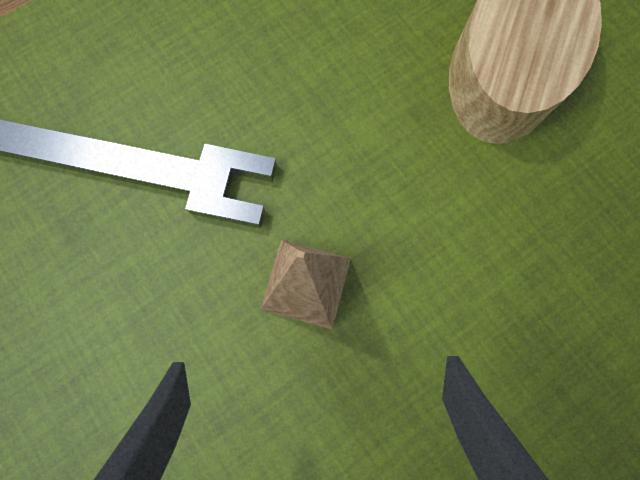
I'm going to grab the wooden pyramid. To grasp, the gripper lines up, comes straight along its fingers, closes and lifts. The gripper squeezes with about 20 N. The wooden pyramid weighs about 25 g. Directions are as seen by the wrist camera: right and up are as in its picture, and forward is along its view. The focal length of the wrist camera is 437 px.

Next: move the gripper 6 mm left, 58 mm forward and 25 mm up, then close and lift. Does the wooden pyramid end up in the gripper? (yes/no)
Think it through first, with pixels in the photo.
Open fingertips: (213, 288) and (396, 284)
Their height above the table: 27 mm
Way in: clear.
The fingers overlap it by 22 mm from their tips.
Width at the pads: 29 mm
Once gripped, the pads press on it about 20° from head-on.
Weight: about 25 g
Center of mass: (305, 278)
The pads can hold that.
Answer: yes
